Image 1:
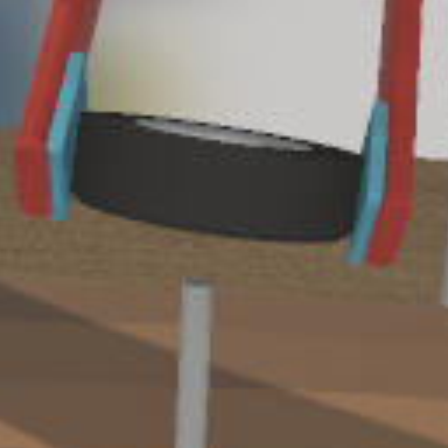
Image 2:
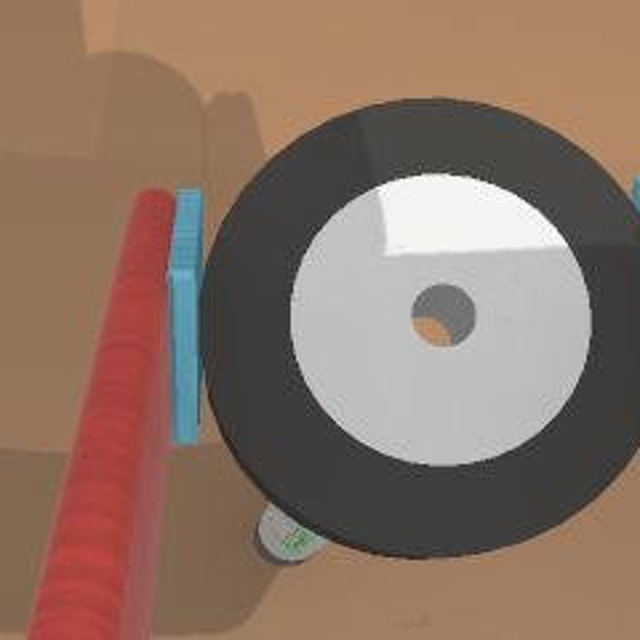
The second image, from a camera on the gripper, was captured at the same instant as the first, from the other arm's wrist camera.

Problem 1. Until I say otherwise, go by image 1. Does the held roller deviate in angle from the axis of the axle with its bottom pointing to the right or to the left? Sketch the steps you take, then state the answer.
Bottom at [212, 215]
10 mm back along its center line: [224, 131]
If it were straight, that would be at [217, 131]
The difference has a component of 7.6 px to the right
At about 8.57 px/mm, that's 7.6 / 8.57 = 0.9 mm
Its back end leans asin(0.9 / 10) = 5° that way, so its bottom points to the left
=> left
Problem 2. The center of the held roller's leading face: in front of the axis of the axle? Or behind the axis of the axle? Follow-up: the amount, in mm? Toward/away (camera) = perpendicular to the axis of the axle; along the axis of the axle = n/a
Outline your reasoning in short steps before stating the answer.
Image 1: bottom at [212, 215], axle at [197, 282]
Image 2: bottom at [422, 345], axle at [415, 395]
Let g be the gap along the axis, d the offset away from image 1's camera, and s the offset to the right in image 1
s ≈ 1.4 mm
In image 1 it looks 8.1 mm out along the axis: 0.96 g + 0.28 d = 8.1
In image 2 it looks 3.3 mm out along the axis: 0.35 g - 0.66 d - 0.67 s = 3.3
Solving: g = 8.9 mm, d = -1.7 mm
=> in front, 1.7 mm
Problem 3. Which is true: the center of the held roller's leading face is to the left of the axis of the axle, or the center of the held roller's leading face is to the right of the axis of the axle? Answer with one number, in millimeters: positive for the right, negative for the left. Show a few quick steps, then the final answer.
Bottom at [212, 215], axle at [197, 282]
Gap along the axis ≈ 8.9 mm
Pushed straight on, it lands at [209, 286]
Its miss has a component of 11.6 px to the right
Scale that way ≈ 8.26 px/mm
Offset = 11.6 / 8.26 = 1.4 mm
=> 1.4
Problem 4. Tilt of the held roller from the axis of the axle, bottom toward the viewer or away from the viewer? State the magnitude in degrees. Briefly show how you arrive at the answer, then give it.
If it were straight, the held roller would be seen about 77° from end-on
It's seen about 82° from end-on
Its back end leans 82 - 77 = 5° away from the viewer, so its bottom points toward the viewer
=> toward, 5°
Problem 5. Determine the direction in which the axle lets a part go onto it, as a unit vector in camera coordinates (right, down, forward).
[-0.08, 0.95, 0.29]
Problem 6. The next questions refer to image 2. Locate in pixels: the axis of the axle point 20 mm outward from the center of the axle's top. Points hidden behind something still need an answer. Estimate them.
[482, 316]
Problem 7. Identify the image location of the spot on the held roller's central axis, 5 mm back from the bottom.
[432, 330]
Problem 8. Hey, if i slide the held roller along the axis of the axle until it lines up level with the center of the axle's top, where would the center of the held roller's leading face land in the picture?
[397, 377]
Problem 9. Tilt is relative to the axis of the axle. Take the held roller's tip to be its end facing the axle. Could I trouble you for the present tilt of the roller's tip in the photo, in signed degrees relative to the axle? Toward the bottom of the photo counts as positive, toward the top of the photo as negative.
-5°
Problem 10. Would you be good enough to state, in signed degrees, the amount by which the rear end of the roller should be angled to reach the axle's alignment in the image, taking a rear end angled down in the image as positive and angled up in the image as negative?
-5°
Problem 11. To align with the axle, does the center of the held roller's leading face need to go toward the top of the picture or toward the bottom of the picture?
down
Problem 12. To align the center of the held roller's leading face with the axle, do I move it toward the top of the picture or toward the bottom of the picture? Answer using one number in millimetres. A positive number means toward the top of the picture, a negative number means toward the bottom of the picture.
-1.6
